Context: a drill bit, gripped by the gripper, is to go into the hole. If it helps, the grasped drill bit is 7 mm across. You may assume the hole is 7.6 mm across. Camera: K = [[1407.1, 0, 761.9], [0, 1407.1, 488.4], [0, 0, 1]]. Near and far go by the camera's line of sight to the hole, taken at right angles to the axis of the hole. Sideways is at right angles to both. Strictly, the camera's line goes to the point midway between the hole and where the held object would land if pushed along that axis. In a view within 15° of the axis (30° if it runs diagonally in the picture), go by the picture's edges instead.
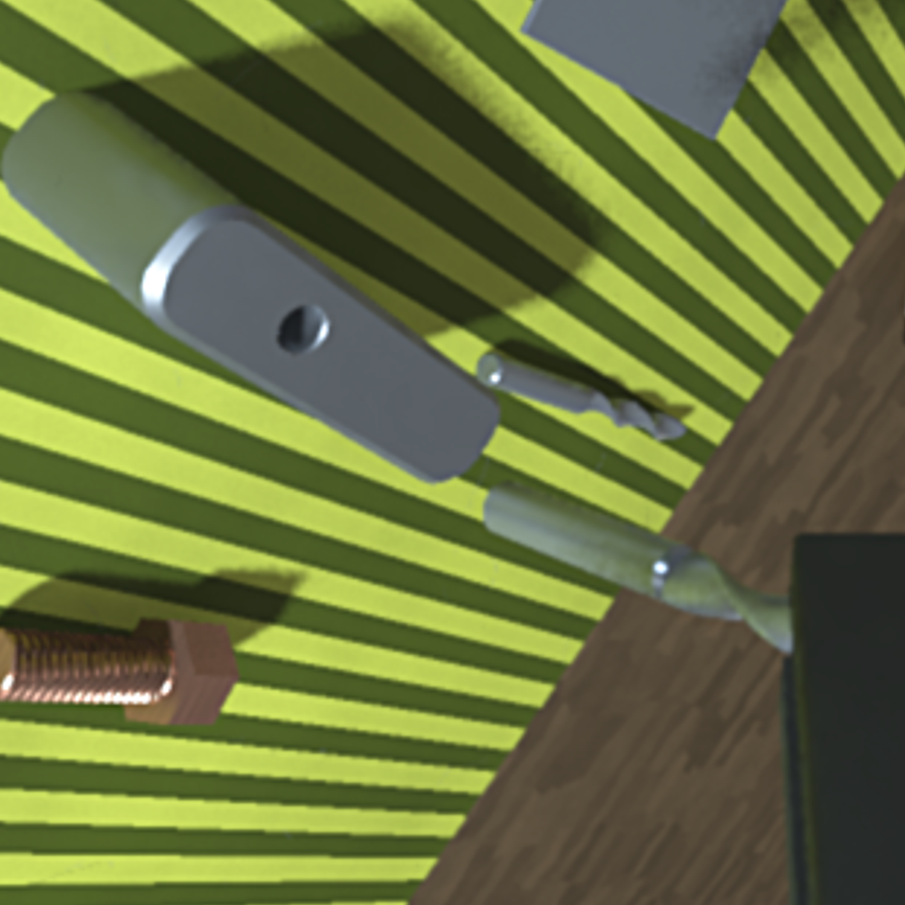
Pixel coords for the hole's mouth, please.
(302, 330)
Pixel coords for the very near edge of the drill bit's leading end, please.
(487, 496)
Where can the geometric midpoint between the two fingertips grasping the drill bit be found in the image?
(873, 623)
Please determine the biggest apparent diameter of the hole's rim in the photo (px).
53 px
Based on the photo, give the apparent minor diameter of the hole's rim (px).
40 px
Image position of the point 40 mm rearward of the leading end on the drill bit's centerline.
(719, 591)
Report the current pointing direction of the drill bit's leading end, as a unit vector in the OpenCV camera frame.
[-0.73, -0.23, 0.65]
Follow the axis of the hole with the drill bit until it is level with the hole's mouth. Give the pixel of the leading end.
(306, 347)
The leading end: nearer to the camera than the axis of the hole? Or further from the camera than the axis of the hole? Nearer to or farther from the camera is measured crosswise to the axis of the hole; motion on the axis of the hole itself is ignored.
Further
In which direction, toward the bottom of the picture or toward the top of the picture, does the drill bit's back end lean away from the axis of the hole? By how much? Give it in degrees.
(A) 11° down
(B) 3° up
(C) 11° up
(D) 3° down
C
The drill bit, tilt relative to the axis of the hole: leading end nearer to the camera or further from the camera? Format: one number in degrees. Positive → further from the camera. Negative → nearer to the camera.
16
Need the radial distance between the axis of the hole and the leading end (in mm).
3.1 mm
